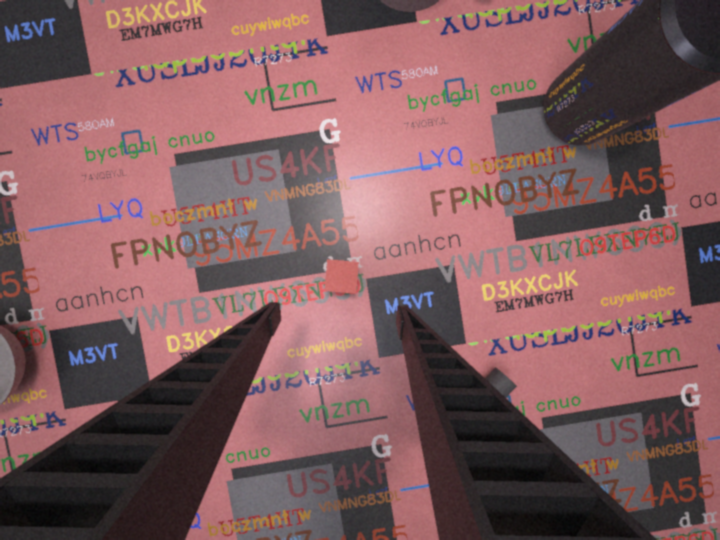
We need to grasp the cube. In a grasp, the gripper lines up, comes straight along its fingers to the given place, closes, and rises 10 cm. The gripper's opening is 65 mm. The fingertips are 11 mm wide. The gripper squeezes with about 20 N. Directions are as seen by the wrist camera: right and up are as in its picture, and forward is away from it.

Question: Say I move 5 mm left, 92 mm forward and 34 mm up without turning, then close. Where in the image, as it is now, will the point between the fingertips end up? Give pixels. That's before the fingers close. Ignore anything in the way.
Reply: (341, 259)

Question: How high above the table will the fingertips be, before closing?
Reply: 24 mm

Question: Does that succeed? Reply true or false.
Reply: true

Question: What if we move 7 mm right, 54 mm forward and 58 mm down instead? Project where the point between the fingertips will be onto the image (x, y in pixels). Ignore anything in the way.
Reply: (353, 377)

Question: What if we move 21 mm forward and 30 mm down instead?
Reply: (341, 353)
